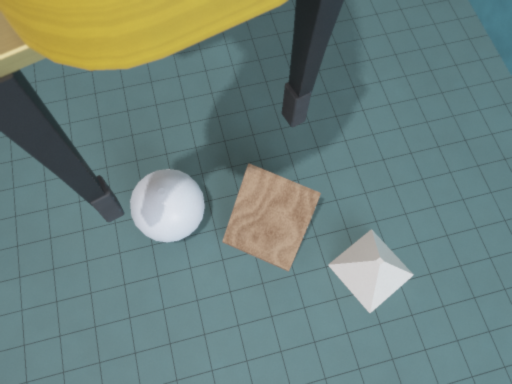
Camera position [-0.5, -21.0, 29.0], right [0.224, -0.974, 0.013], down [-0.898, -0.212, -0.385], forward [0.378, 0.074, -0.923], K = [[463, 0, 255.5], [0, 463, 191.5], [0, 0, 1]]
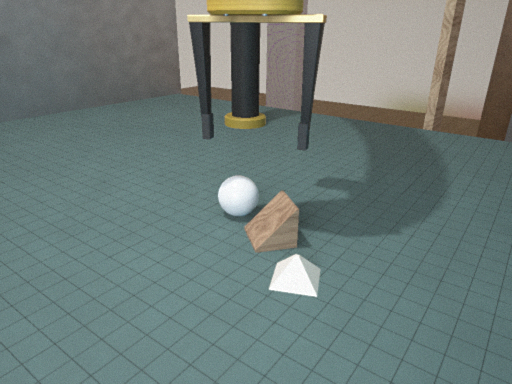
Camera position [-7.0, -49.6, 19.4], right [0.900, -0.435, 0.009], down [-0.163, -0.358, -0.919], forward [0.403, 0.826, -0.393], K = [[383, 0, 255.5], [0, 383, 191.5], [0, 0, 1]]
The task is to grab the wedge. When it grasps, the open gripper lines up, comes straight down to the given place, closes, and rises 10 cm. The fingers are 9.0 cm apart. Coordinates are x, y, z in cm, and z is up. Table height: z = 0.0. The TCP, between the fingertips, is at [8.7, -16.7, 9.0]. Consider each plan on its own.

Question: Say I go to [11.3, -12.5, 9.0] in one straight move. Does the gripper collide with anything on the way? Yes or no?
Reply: No

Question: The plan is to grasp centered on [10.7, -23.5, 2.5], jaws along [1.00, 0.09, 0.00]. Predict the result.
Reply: The fingers miss it, and close on air.

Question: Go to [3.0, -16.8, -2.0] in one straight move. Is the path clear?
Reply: No
